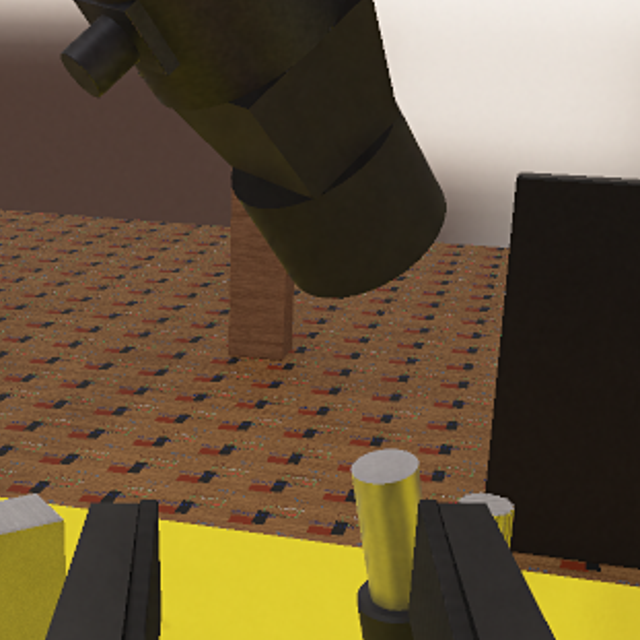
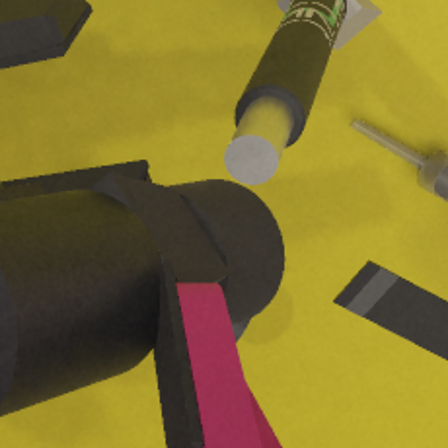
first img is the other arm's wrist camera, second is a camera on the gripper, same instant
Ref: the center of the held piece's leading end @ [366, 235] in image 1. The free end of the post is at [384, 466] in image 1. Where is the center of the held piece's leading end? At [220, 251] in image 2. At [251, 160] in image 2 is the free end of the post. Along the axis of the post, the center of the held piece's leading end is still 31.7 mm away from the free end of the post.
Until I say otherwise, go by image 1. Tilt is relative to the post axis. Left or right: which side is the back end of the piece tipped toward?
Left
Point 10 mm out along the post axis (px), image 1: [375, 398]
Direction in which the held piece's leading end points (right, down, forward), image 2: [0.67, -0.09, 0.74]
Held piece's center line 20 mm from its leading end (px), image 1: [291, 108]

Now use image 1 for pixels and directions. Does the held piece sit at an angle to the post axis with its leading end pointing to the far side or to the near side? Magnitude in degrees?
19 degrees to the far side

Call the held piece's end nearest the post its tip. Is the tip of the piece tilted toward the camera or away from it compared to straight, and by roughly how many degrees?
Away from the camera, 19°
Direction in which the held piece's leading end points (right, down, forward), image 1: [0.48, 0.61, 0.62]
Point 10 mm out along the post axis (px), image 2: [240, 183]
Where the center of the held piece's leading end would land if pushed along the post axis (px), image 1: [396, 462]
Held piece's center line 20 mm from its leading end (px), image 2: [137, 271]
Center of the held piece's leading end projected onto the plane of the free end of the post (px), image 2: [255, 168]

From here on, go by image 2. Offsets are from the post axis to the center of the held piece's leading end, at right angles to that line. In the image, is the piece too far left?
No
